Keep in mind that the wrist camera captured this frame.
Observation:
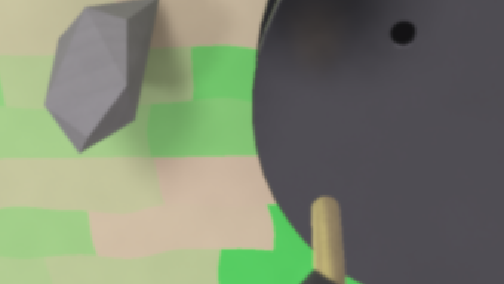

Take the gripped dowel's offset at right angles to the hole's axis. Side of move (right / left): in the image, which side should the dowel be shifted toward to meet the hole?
Right

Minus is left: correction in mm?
23.0 mm

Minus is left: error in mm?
-23.0 mm

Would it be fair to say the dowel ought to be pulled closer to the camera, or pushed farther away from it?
pulled

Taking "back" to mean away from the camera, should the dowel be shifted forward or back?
forward
